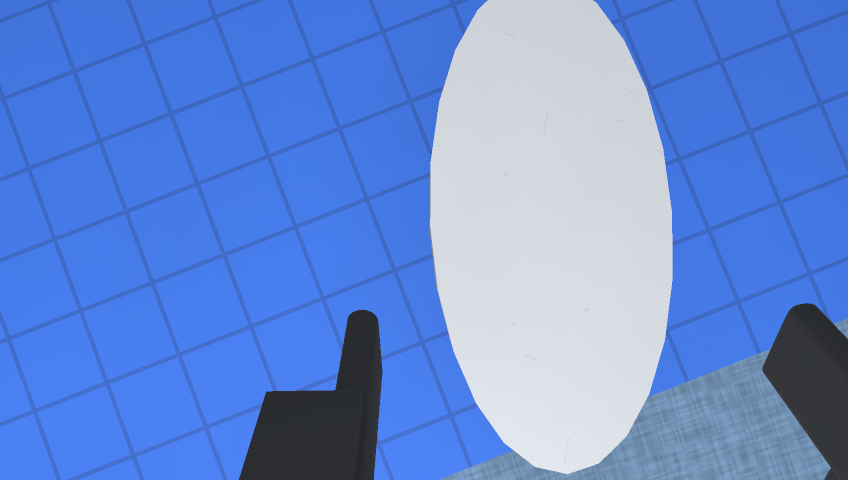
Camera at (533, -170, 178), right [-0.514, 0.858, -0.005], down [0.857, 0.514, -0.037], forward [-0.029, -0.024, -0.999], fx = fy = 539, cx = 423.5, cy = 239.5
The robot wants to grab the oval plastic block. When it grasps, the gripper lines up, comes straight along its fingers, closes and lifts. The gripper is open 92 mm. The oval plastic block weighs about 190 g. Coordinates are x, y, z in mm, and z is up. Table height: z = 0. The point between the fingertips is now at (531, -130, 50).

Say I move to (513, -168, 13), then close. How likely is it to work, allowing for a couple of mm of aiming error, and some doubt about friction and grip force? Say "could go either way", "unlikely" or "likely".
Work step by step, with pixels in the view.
Open fingertips: (316, 207) and (615, 202)
Their height above the table: 13 mm
Way in: a finger hits the oval plastic block at (651, 281).
Answer: unlikely
